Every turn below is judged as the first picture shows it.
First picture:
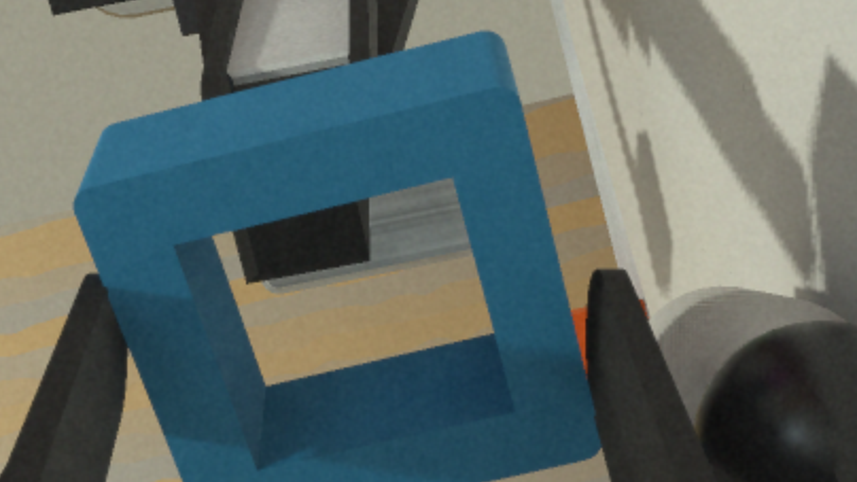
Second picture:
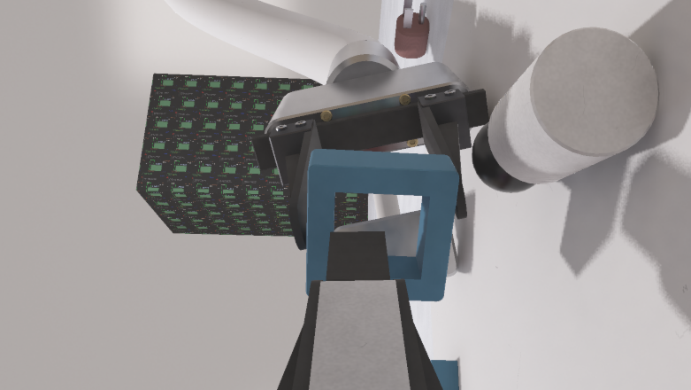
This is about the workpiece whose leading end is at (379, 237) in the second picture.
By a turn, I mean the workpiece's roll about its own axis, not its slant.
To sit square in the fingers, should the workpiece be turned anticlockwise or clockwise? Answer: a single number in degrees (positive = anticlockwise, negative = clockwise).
-15
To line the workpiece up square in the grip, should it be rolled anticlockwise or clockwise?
Clockwise
